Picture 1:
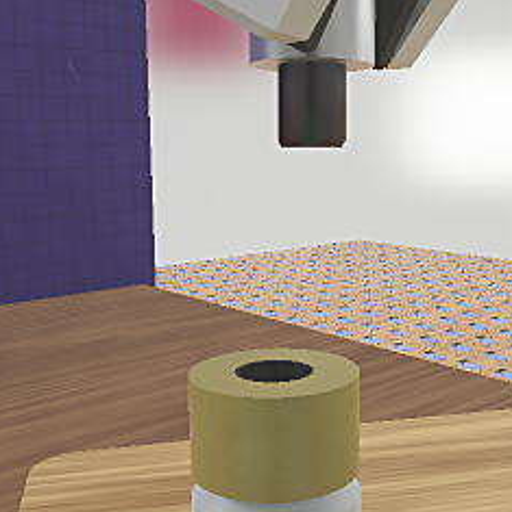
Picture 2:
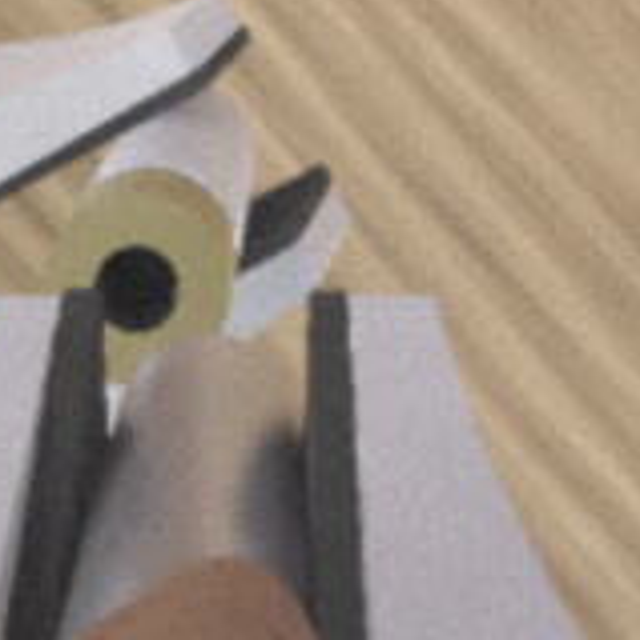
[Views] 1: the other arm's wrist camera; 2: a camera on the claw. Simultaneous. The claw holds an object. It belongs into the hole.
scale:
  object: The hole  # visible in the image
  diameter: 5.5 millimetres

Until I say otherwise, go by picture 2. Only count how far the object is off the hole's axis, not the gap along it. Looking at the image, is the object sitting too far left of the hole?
No
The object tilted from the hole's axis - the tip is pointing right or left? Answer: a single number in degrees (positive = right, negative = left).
-1.9
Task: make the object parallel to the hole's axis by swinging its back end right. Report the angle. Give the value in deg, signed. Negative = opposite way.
-1.9
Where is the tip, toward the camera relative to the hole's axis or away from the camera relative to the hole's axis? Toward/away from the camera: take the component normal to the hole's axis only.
toward
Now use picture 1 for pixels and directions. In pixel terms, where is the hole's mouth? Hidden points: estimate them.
(274, 370)
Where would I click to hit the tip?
(311, 147)
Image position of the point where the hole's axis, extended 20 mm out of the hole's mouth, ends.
(269, 86)
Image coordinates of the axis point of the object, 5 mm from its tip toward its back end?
(312, 80)
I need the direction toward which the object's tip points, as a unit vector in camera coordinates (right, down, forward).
[-0.01, 1.00, 0.09]
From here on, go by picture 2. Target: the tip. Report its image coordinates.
(213, 381)
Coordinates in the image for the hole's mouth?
(136, 289)
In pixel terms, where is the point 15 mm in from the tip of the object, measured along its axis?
(200, 517)
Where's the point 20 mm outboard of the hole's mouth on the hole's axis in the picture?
(86, 419)
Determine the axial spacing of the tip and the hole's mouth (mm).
15.8
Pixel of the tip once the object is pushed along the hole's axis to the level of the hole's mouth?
(231, 285)
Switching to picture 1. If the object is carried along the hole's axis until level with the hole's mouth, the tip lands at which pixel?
(313, 350)
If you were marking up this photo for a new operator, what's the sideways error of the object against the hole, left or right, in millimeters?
Right, 3.0 mm
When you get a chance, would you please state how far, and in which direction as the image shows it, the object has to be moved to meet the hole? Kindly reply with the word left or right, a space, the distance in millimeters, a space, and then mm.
left 3.0 mm
